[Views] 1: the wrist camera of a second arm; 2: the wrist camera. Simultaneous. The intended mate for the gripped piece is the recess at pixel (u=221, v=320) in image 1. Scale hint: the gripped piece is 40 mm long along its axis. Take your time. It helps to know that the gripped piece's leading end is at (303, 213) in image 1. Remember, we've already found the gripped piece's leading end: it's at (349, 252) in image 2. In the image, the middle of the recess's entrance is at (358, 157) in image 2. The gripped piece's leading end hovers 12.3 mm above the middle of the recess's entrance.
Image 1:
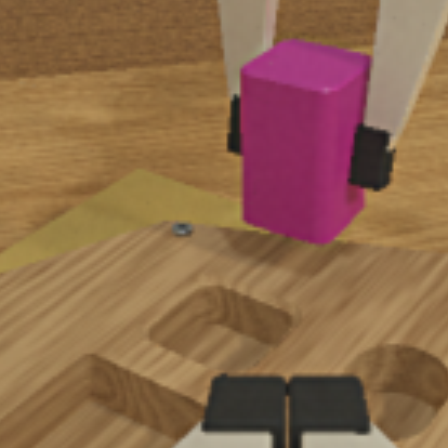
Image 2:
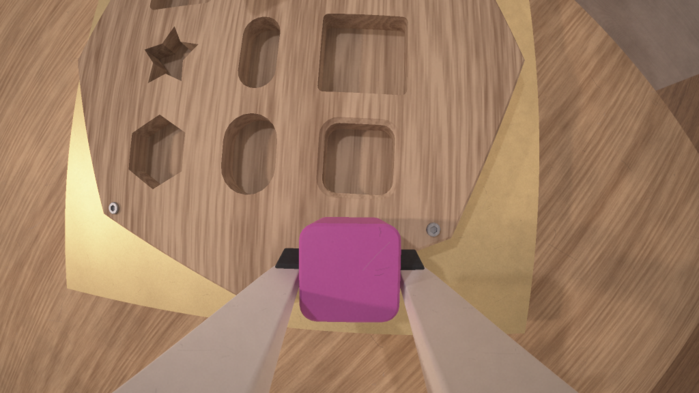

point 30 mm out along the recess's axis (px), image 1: (222, 209)
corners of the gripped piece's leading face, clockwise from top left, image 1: (239, 222), (285, 182), (366, 205), (324, 247)
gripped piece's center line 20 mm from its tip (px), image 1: (305, 141)
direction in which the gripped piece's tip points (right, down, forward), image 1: [-0.02, 0.86, 0.51]
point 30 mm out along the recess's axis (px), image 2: (357, 146)
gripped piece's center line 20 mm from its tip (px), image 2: (349, 261)
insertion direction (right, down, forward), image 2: [0.03, 0.01, 1.00]
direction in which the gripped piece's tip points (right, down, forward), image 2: [0.00, 0.02, 1.00]
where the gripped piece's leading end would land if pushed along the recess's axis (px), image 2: (350, 248)
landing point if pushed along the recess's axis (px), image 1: (301, 254)
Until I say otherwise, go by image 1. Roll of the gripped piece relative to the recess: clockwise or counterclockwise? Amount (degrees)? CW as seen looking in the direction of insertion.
3 degrees counterclockwise
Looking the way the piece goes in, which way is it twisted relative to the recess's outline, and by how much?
Counterclockwise, 3°
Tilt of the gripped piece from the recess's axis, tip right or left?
right
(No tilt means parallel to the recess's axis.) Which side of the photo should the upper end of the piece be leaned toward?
The right.
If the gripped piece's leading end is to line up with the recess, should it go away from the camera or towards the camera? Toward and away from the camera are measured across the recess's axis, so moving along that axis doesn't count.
towards
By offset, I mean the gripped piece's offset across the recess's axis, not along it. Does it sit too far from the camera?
Yes.
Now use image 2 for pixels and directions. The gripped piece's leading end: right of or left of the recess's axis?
left
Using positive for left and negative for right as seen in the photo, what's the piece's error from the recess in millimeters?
+3 mm
